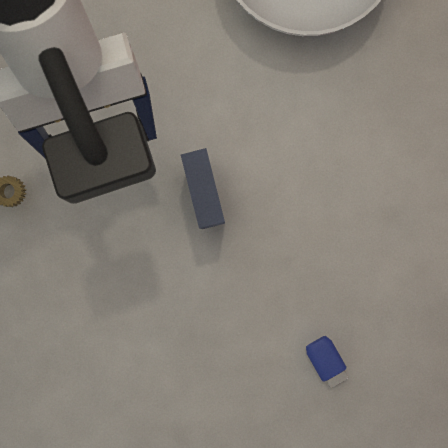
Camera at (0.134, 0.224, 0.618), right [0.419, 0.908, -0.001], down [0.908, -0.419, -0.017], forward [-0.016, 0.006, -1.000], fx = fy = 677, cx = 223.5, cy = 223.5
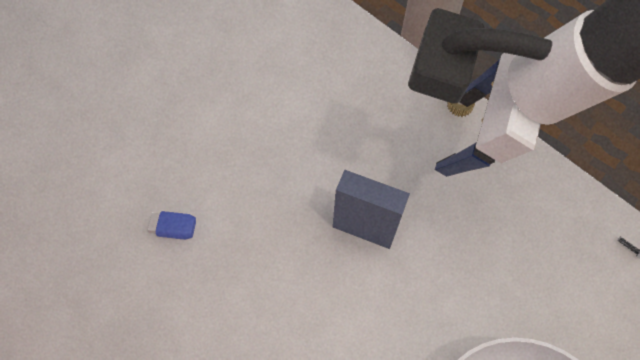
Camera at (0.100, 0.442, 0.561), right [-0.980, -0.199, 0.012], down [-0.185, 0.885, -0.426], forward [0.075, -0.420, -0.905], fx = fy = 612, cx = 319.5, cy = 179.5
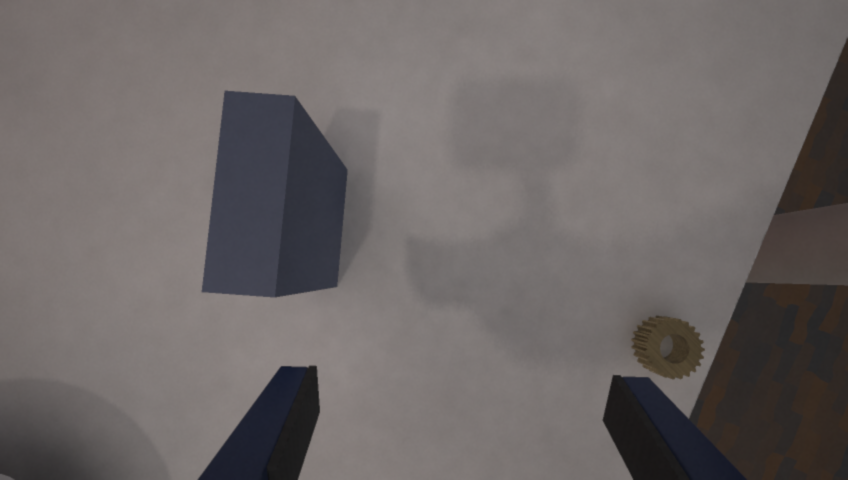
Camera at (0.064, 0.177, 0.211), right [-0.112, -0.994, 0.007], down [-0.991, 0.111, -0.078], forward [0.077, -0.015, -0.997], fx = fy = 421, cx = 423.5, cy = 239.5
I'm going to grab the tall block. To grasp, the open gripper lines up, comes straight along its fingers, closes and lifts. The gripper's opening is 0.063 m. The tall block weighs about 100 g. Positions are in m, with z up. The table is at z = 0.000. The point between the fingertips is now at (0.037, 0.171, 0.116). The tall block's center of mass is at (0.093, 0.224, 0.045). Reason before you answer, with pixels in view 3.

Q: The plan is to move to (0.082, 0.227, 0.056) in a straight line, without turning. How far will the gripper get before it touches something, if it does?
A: Path of the gripper's tip: (463, 392) to (282, 238)
Height above the table: 0.116 m to 0.056 m
After 0.043 m, a finger hits the tall block at (244, 294).
Answer: About 0.043 m
